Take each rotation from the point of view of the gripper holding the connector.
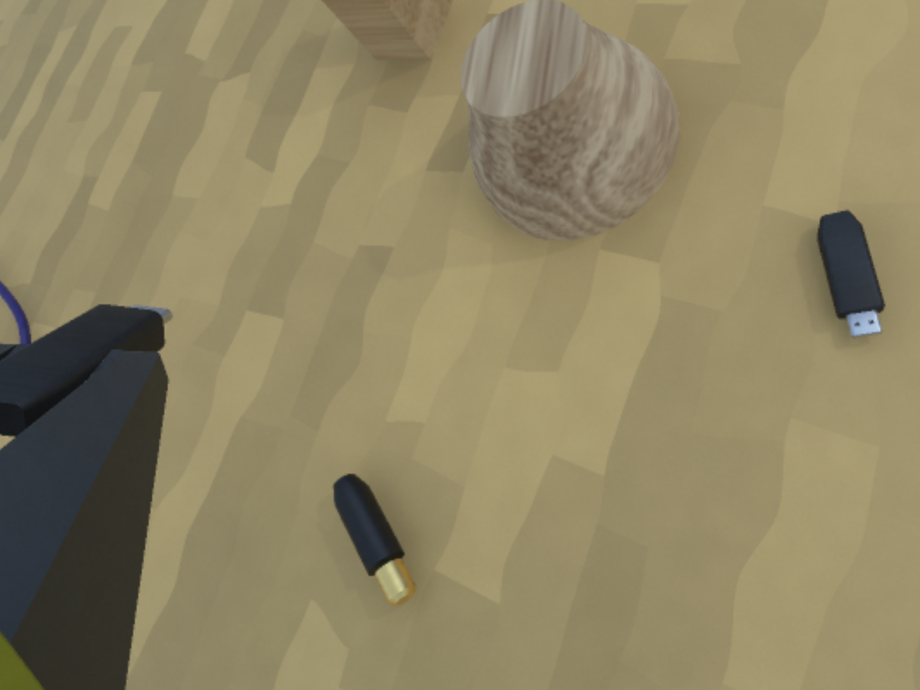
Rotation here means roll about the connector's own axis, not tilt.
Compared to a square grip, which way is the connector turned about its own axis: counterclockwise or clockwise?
Clockwise
